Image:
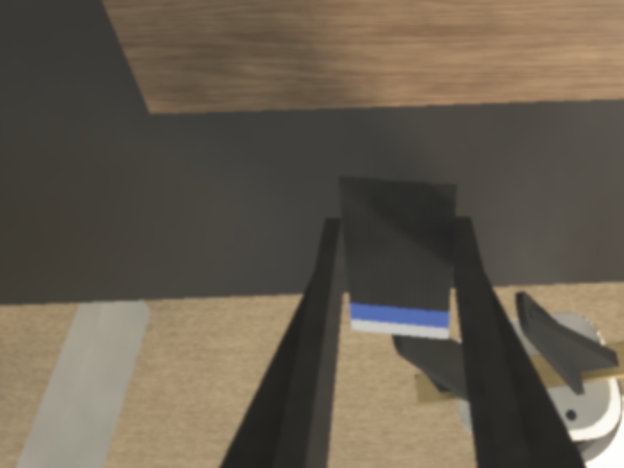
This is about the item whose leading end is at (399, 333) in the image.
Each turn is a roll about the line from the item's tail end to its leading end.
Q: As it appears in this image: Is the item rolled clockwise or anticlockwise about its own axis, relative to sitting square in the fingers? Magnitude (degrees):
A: clockwise, 7°

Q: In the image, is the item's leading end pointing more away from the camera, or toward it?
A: away

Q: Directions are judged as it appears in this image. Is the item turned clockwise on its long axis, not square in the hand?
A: yes

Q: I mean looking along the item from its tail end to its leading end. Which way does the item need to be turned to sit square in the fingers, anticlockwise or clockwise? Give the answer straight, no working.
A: anticlockwise
